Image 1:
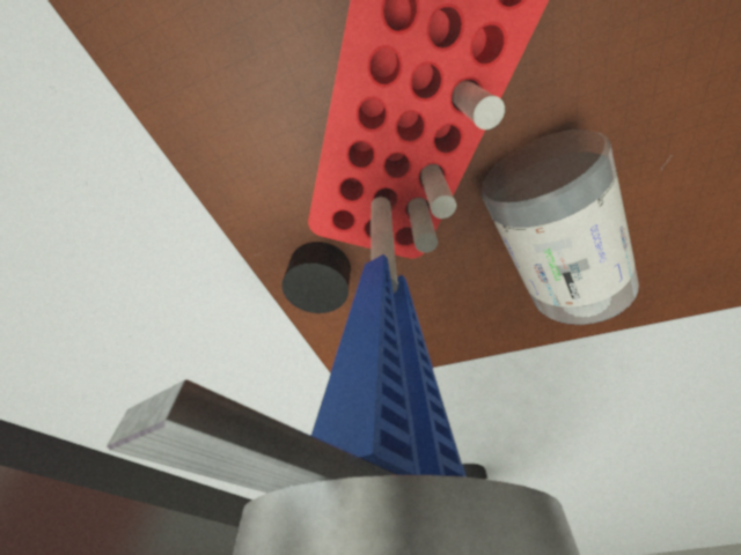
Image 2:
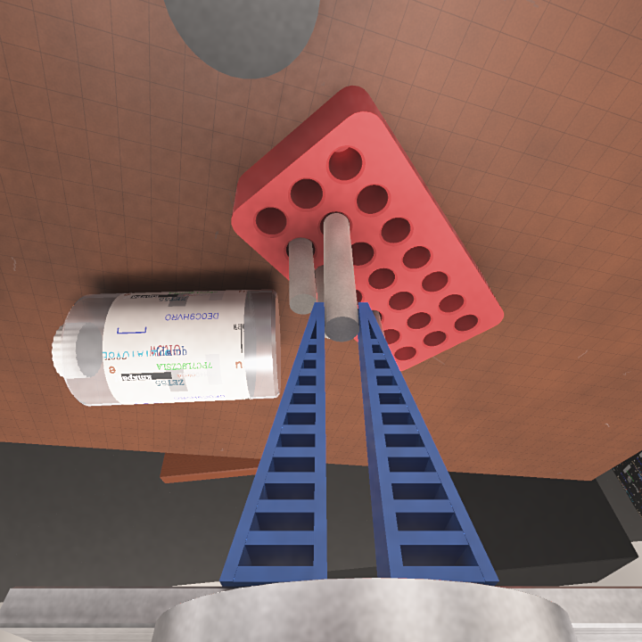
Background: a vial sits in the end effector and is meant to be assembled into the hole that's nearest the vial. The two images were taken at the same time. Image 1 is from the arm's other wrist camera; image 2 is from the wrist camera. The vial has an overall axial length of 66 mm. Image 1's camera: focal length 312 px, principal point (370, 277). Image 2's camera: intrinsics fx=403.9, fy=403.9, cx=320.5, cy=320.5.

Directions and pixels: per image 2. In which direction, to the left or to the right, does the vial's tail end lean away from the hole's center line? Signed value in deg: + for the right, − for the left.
-3

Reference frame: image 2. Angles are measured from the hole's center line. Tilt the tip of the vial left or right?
Left

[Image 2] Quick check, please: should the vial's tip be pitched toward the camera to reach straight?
Yes

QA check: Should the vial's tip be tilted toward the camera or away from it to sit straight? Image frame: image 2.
The tip should be tilted 3° toward the camera.

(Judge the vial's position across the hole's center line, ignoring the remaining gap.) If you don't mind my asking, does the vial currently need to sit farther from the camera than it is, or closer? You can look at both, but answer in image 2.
farther

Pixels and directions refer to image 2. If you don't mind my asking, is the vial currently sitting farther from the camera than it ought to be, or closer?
closer

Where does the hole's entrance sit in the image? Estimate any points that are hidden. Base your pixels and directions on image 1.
(385, 200)

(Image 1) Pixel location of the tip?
(380, 205)

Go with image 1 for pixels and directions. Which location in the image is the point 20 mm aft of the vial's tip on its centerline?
(381, 224)

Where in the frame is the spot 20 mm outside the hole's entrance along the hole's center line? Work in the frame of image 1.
(386, 216)

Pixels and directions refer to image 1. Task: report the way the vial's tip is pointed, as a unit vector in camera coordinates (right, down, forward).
[0.00, -0.68, 0.73]

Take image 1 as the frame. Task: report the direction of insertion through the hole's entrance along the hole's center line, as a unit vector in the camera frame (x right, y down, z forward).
[0.01, -0.63, 0.78]

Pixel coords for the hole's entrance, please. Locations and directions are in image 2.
(335, 227)

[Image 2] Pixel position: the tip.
(336, 223)

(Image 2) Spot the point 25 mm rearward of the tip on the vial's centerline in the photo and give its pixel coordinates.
(337, 255)

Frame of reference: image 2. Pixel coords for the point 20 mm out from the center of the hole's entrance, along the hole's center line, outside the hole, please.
(339, 253)

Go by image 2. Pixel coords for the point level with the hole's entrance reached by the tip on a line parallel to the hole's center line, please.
(335, 220)

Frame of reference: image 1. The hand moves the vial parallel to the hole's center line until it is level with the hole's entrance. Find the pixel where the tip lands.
(380, 203)
